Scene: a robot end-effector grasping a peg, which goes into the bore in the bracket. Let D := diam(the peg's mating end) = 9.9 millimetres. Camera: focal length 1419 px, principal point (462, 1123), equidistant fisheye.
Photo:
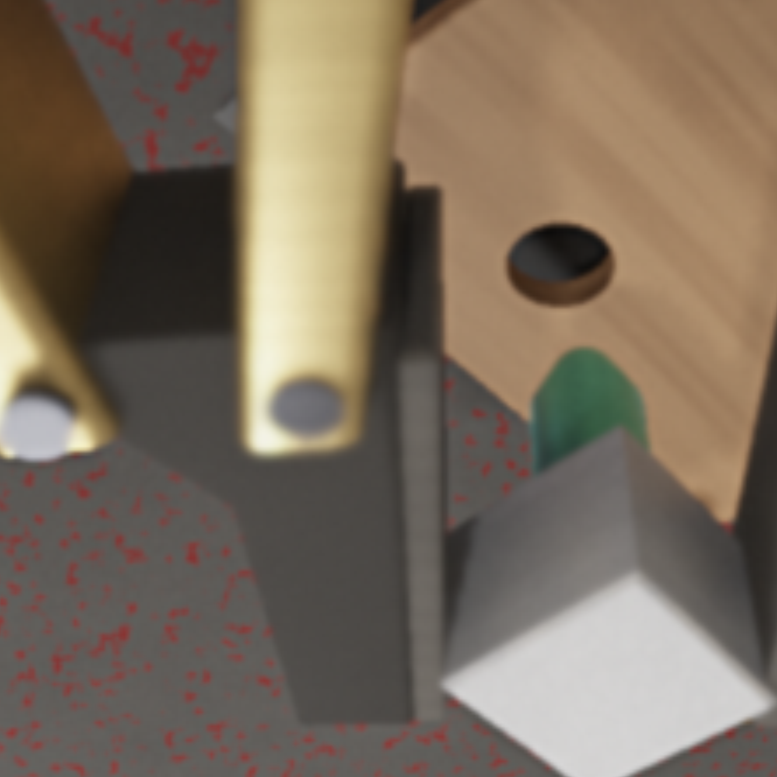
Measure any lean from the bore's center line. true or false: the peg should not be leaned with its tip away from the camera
true

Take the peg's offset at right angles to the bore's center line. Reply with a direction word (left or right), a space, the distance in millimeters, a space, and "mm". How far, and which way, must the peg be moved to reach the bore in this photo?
left 1.3 mm

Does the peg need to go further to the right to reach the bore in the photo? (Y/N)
N

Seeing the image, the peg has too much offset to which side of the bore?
The right

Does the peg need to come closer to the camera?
No.
